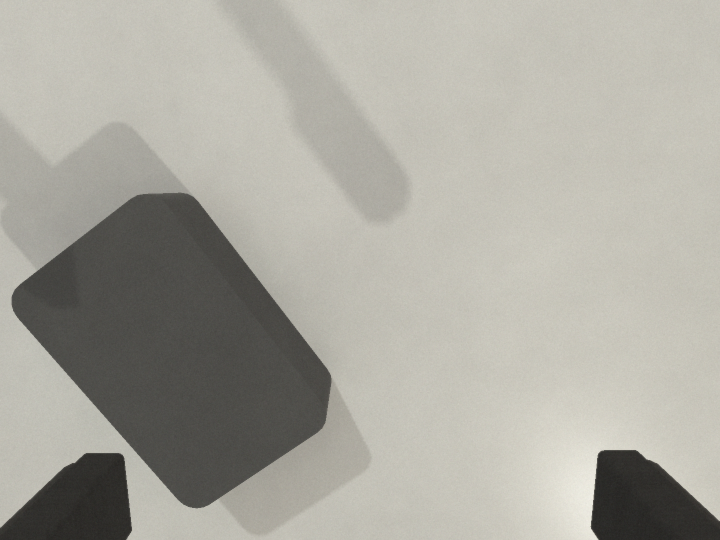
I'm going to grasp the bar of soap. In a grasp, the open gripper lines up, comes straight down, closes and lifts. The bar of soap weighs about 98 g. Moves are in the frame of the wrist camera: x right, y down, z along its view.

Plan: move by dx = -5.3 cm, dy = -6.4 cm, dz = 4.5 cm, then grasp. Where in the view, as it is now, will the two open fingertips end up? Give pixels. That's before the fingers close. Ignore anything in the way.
(30, 213) and (344, 211)

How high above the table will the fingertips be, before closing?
1.2 cm

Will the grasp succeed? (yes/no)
no

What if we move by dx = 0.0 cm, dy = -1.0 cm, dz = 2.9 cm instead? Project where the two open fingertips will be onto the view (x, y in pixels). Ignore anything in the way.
(183, 404) and (538, 402)

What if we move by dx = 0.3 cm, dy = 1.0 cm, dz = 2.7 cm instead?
(192, 483) and (555, 481)

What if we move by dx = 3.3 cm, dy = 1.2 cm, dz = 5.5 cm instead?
(314, 447) and (608, 445)
